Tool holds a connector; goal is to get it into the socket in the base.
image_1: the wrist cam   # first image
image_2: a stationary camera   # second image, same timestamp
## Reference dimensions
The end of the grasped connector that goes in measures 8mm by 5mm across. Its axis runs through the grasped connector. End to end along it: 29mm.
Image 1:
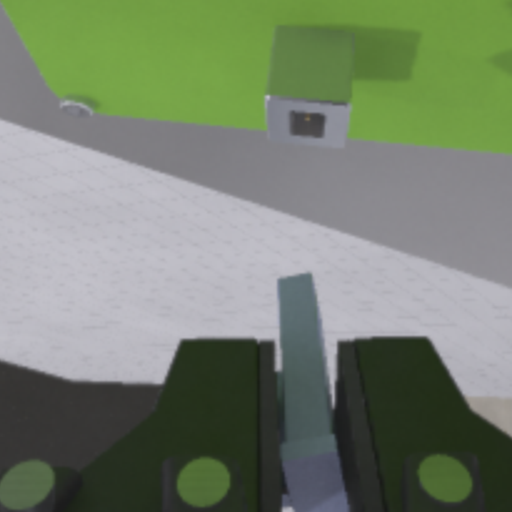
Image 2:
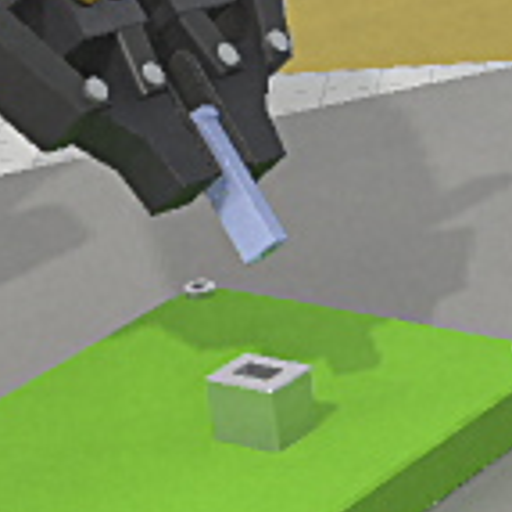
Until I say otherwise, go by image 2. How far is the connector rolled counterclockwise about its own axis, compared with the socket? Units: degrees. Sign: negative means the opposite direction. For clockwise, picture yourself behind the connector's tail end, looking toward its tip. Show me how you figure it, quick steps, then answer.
Across its tip, its midline runs from (252, 264) to (282, 240)
Matched to the socket, that would run from (254, 263) to (280, 241)
So it's rolled about 11° counterclockwise
=> 11

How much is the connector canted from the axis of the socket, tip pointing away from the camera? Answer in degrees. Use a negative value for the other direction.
-34

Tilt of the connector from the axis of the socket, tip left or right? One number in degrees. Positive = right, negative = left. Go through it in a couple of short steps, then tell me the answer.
Tip at (267, 252)
10 mm back along its center line: (240, 206)
If it were straight, that would be at (262, 201)
The difference has a component of 22.5 px left
At about 5.43 px/mm, that's 22.5 / 5.43 = 4.1 mm
Its tail end leans asin(4.1 / 10) = 24° that way, so its tip points right
=> 24

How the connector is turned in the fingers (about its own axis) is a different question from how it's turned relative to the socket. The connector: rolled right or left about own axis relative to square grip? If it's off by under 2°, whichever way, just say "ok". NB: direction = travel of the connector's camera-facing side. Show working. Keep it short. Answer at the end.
Across its tip, its midline runs from (252, 264) to (282, 240)
Square in the fingers, that would run from (255, 263) to (280, 241)
So it's rolled about 12° right
=> Right

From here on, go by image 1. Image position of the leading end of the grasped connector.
(299, 298)

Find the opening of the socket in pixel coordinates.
(306, 124)

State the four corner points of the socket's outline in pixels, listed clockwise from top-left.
(288, 110), (325, 113), (324, 138), (288, 134)

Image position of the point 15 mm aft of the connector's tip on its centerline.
(307, 383)

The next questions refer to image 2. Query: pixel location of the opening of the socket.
(257, 371)

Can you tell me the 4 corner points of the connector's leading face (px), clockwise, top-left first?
(245, 265), (275, 242), (289, 239), (259, 262)

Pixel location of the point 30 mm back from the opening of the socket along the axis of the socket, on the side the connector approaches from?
(242, 220)

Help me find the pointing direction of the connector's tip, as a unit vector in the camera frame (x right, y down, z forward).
[0.52, 0.83, -0.22]

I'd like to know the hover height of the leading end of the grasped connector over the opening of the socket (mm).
24.0

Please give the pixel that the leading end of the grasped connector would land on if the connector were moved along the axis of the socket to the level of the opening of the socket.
(279, 372)

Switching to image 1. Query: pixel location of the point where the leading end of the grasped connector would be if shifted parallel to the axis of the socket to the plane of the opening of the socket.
(313, 137)
